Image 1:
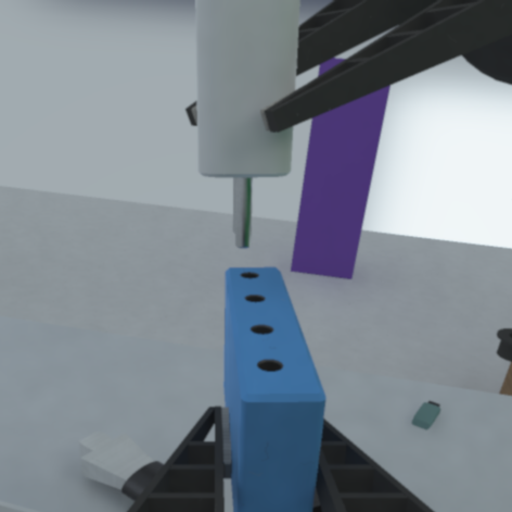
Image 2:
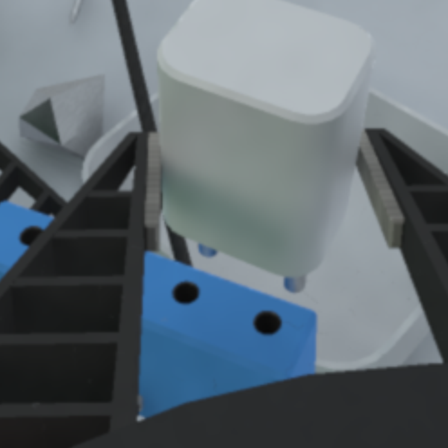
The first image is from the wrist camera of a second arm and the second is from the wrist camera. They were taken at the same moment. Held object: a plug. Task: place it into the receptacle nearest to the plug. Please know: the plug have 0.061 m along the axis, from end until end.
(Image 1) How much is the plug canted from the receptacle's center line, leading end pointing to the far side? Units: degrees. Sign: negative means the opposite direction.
-4

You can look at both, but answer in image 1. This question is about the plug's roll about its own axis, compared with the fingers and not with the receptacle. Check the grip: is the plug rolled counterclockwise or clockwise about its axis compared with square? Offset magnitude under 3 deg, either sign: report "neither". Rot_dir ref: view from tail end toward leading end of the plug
Clockwise

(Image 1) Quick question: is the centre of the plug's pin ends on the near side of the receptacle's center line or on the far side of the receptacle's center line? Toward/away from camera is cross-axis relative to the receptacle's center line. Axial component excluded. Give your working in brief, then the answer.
Image 1: leading end at (241, 239), receptacle at (252, 286)
Image 2: leading end at (250, 267), receptacle at (225, 307)
Let g be the gap along the axis, d the offset away from image 1's camera, and s the offset to the right in image 1
s ≈ -3.7 mm
In image 1 it looks 13.4 mm out along the axis: 0.93 g + 0.36 d = 13.4
In image 2 it looks 5.7 mm across the axis (right is positive): 0.83 d - 0.55 s = 5.7
Solving: g = 12.7 mm, d = 4.4 mm
So: Far side

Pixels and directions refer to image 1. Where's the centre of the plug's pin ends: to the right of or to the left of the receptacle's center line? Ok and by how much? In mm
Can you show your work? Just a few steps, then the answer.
Leading end at (241, 239), receptacle at (252, 286)
Gap along the axis ≈ 12.7 mm
Pushed straight in, it lands at (240, 280)
Its miss has a component of 12.1 px left
Scale that way ≈ 3.3 px/mm
Offset = 12.1 / 3.3 = 3.7 mm
So: 3.7 mm left
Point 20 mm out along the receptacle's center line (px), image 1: (254, 218)
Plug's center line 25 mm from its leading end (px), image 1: (243, 147)
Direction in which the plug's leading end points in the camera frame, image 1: [0.00, 0.89, 0.45]
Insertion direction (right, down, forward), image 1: [0.00, 0.85, 0.52]
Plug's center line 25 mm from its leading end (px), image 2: (256, 189)
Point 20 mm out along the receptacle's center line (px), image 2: (221, 250)
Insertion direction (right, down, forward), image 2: [0.08, 0.71, 0.70]
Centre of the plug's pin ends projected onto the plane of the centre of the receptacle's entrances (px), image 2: (252, 302)

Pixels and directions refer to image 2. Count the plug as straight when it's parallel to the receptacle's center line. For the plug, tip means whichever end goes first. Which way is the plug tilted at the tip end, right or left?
Left

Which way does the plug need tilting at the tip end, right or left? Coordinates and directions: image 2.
Right
